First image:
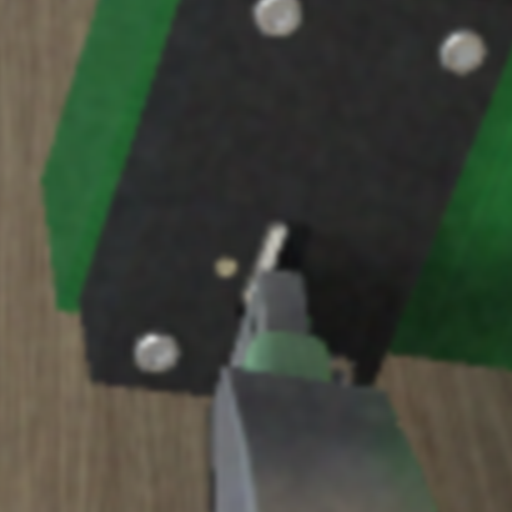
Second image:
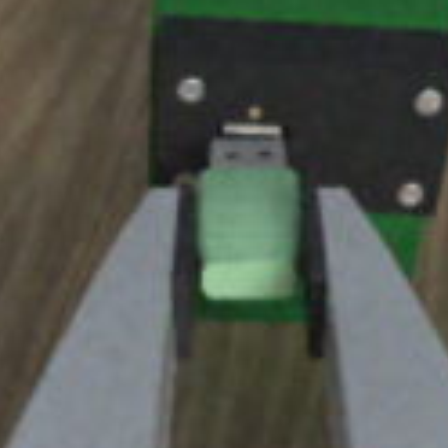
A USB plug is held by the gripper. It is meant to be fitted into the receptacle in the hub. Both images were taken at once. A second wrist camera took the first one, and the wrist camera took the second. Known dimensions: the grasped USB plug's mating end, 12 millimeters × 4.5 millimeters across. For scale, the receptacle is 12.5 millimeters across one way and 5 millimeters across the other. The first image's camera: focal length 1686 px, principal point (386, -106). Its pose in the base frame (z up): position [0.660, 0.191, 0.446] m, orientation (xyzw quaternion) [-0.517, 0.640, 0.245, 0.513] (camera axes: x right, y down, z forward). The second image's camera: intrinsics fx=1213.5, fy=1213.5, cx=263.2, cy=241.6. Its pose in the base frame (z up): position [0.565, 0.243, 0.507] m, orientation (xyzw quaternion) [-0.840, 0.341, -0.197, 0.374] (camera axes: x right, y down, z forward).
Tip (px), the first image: (266, 319)
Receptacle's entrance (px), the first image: (274, 272)
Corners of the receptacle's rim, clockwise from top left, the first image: (271, 218), (316, 226), (278, 324), (233, 318)
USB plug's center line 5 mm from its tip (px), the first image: (268, 350)
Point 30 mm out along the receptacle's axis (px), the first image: (339, 478)
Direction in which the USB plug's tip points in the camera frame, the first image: [-0.12, -0.38, 0.92]
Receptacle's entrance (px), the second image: (252, 137)
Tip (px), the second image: (247, 151)
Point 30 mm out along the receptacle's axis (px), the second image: (254, 250)
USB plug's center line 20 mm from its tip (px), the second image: (248, 212)
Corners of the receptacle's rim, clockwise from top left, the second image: (216, 123), (289, 127), (286, 150), (215, 147)
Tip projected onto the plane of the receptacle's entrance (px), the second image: (247, 127)
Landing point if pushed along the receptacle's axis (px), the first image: (254, 277)
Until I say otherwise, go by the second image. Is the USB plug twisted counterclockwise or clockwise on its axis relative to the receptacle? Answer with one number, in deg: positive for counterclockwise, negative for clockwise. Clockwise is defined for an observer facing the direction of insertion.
4
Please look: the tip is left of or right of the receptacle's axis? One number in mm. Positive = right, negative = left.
-1
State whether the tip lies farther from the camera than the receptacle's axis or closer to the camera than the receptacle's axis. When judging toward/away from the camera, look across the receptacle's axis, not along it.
Closer
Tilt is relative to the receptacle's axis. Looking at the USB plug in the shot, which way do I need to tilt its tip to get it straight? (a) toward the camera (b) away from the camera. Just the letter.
a
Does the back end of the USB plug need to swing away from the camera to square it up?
Yes
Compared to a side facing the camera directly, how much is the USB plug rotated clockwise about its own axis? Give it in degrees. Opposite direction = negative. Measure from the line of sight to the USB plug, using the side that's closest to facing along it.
0
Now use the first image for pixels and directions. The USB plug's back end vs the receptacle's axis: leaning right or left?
Left
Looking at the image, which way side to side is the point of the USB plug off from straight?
Right
